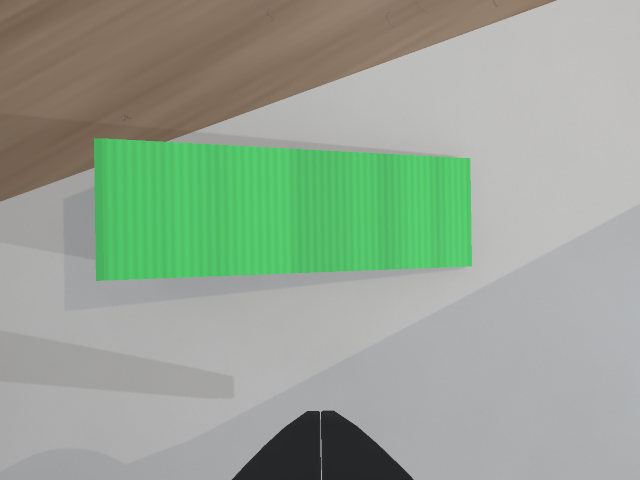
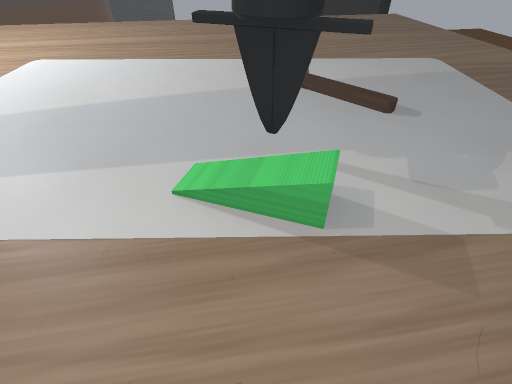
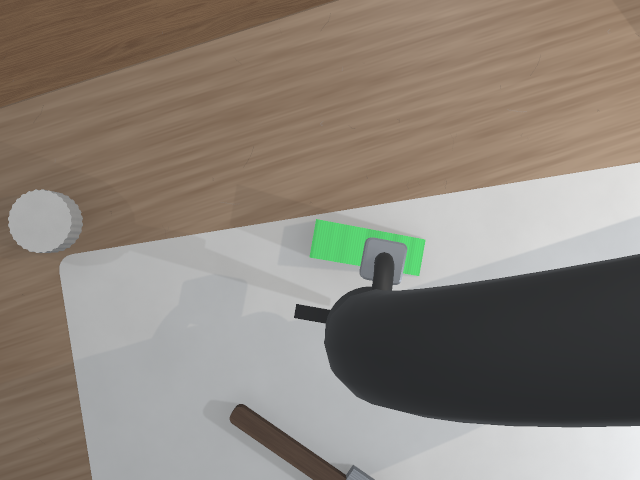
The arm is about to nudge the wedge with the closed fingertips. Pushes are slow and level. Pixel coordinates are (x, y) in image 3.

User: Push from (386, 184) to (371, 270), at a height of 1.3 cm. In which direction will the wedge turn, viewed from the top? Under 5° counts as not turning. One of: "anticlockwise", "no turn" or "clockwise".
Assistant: clockwise
